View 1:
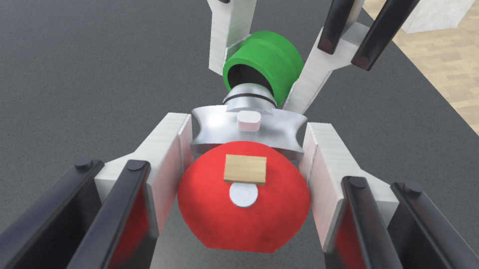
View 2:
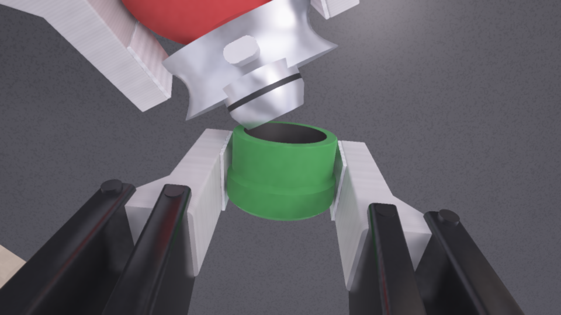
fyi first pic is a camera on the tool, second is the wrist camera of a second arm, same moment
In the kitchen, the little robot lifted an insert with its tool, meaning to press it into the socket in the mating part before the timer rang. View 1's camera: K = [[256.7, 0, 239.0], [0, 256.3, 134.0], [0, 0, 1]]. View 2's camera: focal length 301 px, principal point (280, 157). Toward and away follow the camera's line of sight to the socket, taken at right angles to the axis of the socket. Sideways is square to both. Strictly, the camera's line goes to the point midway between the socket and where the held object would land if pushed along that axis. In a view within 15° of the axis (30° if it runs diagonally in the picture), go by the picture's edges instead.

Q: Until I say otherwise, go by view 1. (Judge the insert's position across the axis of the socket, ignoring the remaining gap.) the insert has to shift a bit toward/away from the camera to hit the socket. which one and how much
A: away, 2.8 mm
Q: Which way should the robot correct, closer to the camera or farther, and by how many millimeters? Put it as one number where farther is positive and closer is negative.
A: +2.8 mm
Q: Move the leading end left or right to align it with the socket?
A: Left
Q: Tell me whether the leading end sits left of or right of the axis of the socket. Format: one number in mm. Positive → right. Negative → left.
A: 2.8
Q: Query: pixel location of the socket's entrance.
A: (249, 88)
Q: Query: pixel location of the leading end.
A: (250, 95)
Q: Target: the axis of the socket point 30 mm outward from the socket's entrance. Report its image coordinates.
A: (213, 127)
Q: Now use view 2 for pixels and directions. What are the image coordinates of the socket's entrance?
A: (285, 132)
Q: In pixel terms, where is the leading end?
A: (275, 116)
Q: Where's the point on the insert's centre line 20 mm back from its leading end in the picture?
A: (248, 59)
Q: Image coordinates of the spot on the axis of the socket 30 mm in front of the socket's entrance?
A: (293, 36)
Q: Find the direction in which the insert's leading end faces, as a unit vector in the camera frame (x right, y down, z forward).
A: [0.43, 0.89, 0.16]
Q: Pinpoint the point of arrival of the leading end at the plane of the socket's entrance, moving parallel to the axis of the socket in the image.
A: (274, 132)
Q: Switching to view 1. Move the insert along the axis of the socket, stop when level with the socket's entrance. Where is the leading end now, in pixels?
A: (256, 89)
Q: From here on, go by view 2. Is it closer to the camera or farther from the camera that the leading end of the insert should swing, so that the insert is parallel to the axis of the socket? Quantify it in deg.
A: 8 degrees farther
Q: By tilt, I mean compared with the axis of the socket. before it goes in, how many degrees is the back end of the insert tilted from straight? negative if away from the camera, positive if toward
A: -8°
